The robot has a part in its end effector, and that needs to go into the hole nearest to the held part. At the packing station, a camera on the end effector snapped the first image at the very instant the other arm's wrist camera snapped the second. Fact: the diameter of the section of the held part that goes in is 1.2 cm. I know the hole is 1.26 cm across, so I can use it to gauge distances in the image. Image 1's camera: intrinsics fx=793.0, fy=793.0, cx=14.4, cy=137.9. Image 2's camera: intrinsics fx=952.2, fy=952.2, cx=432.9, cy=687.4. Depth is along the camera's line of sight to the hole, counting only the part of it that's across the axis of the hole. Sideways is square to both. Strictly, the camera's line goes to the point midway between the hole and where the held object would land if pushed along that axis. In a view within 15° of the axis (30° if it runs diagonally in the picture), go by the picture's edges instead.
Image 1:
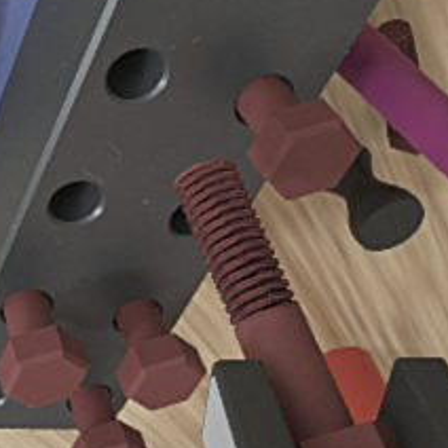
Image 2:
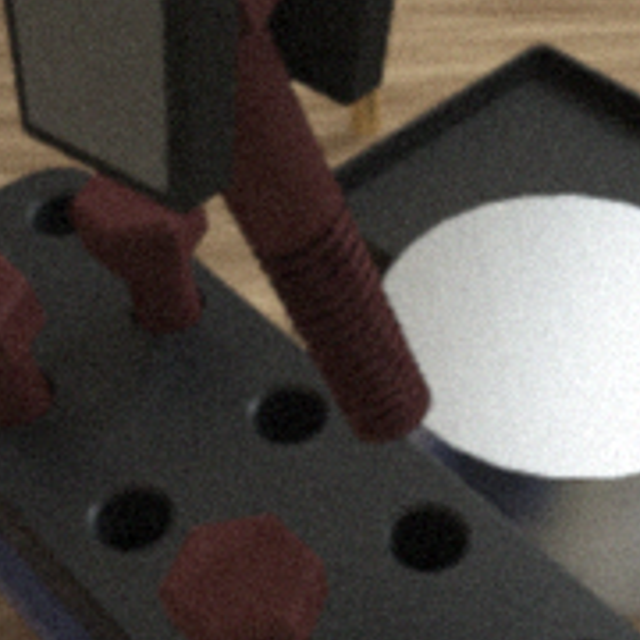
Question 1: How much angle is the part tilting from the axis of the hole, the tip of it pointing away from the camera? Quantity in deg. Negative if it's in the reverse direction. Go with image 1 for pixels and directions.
-20

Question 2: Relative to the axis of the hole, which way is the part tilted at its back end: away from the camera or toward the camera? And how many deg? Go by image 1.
away, 20°

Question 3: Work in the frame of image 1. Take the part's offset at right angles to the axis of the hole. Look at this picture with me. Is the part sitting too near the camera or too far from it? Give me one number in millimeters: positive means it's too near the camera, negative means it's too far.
-4.6 mm
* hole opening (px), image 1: (137, 76)
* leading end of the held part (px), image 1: (203, 174)
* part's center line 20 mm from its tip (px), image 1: (246, 273)
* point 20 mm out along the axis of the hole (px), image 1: (171, 132)
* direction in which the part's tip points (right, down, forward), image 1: [-0.25, -0.83, 0.50]
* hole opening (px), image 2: (427, 537)
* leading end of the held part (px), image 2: (392, 413)
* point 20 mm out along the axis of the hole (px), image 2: (426, 452)
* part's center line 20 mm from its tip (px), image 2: (327, 284)
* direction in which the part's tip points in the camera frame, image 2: [0.34, 0.52, 0.78]
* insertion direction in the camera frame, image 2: [0.00, 0.45, 0.89]
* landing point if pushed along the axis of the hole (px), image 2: (399, 543)
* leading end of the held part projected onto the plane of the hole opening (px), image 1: (149, 88)
